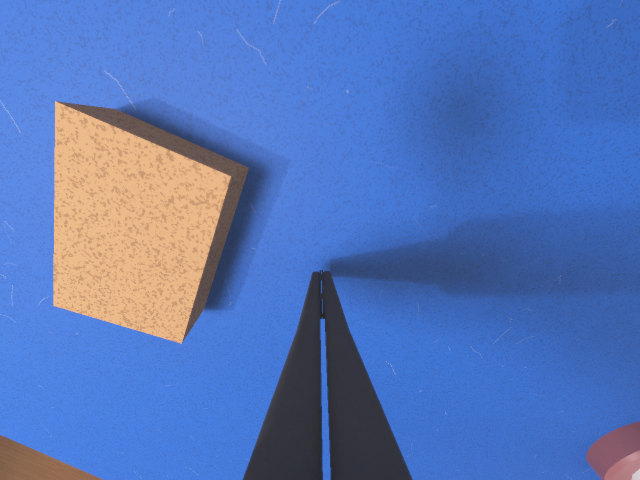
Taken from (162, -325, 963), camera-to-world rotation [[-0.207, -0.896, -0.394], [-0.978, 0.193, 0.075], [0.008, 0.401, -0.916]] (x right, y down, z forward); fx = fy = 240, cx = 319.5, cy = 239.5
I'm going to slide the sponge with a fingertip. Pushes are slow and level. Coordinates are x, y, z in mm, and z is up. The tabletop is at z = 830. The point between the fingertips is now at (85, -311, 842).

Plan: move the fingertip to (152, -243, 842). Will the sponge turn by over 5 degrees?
Yes

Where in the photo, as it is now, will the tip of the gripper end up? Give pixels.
(163, 192)

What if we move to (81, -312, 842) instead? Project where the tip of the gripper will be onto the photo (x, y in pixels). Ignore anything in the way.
(325, 283)
